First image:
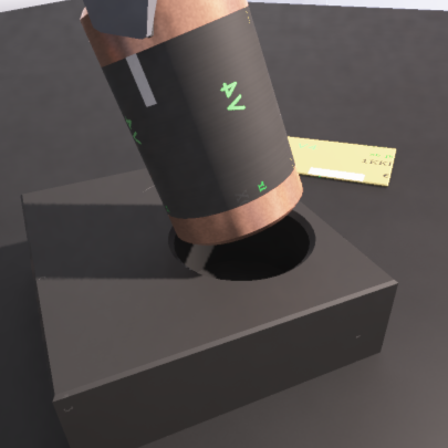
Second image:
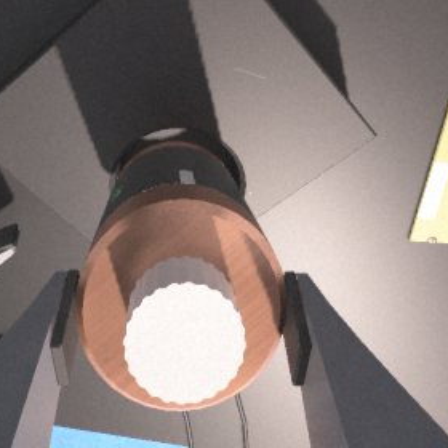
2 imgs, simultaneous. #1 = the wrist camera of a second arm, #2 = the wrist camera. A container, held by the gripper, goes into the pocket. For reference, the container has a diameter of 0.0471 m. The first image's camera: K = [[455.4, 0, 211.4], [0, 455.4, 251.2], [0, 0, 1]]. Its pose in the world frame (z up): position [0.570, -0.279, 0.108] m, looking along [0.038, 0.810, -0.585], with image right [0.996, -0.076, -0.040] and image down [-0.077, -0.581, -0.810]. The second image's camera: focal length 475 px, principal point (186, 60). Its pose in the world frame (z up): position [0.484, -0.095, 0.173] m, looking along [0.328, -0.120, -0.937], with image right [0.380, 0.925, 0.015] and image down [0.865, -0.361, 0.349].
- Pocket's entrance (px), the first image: (241, 234)
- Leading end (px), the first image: (239, 212)
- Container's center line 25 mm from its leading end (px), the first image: (214, 147)
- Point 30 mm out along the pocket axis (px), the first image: (240, 159)
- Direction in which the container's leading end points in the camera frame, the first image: [0.35, 0.83, 0.43]
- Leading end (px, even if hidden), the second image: (174, 202)
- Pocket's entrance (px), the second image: (177, 187)
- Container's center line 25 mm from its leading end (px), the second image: (176, 226)
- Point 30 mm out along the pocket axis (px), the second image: (177, 240)
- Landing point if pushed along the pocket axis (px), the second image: (174, 186)
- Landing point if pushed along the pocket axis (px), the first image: (239, 236)
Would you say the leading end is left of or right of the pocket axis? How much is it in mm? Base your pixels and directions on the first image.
0.6 mm left
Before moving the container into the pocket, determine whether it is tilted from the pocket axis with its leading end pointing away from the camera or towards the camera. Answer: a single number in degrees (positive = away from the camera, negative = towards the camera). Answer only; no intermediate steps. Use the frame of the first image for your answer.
-7.4
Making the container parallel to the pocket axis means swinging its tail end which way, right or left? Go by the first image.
Right
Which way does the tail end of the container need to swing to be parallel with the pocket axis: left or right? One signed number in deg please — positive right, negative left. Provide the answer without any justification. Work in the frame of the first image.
18.7
